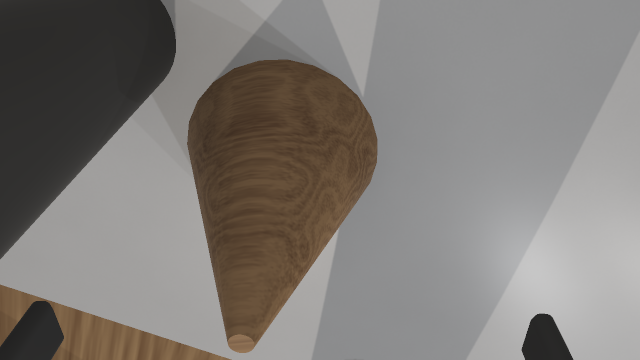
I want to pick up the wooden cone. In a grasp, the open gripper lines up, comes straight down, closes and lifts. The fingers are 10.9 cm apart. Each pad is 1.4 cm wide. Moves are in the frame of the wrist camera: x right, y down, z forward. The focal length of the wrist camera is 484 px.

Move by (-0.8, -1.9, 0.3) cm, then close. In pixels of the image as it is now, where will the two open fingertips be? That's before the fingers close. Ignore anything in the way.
(33, 238) and (484, 248)

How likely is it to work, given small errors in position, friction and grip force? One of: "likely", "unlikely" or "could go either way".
could go either way

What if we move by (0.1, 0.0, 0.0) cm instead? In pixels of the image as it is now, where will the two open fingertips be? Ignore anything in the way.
(65, 318) and (528, 330)

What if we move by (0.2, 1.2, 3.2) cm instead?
(123, 327) and (483, 336)
